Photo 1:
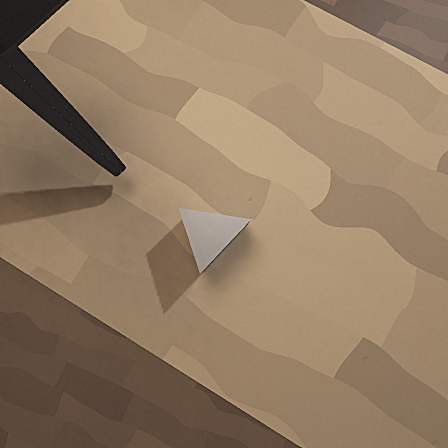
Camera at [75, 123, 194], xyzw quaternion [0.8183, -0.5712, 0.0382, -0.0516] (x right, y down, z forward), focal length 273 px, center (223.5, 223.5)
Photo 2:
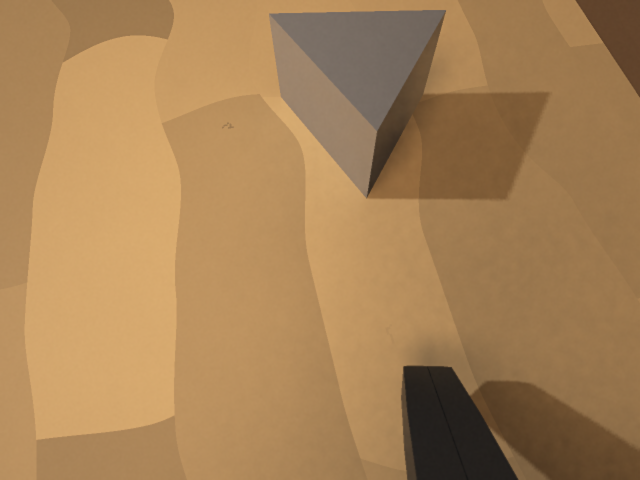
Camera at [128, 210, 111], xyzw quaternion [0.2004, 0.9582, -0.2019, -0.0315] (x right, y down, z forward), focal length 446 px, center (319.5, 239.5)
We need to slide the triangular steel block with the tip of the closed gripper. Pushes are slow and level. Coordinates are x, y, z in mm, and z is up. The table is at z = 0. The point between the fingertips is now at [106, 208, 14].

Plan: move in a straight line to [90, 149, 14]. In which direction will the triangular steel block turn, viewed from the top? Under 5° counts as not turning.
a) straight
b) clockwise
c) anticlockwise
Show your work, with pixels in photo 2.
The push goes from [424, 378] to [368, 135].
In photo 2, it goes mostly up.
The center of mass is at [359, 92].
The push's line passes through the center of mass.
Pushing up, through the center of mass, slides it with almost no turn.
Answer: a

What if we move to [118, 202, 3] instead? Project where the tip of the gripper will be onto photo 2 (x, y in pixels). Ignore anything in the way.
[355, 379]

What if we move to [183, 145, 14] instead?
[6, 257]

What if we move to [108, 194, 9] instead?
[381, 322]
